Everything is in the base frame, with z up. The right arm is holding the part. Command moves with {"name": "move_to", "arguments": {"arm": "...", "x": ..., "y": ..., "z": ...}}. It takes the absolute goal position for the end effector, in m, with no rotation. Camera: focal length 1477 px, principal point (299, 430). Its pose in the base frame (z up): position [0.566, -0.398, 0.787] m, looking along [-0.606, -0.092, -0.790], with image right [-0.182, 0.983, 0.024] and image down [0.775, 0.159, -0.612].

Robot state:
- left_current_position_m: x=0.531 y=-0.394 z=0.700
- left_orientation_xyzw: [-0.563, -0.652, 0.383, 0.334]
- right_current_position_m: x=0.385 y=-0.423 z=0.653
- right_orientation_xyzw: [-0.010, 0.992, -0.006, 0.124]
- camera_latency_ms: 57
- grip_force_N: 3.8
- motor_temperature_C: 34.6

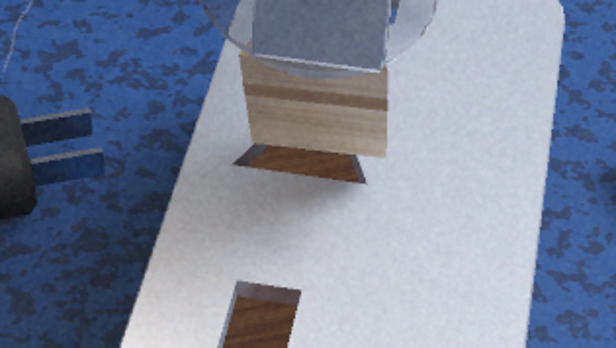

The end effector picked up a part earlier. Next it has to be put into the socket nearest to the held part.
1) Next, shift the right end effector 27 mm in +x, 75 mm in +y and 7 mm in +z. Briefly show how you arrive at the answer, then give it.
Now at x=0.385 y=-0.423 z=0.653
Move by x=0.027 y=0.075 z=0.007
x: 0.385 + 0.027 = 0.412
y: -0.423 + 0.075 = -0.348
z: 0.653 + 0.007 = 0.660
Answer: {"name": "move_to", "arguments": {"arm": "right", "x": 0.412, "y": -0.348, "z": 0.660}}

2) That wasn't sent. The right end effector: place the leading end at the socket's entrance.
{"name": "move_to", "arguments": {"arm": "right", "x": 0.384, "y": -0.426, "z": 0.645}}

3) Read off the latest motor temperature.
34.6 C
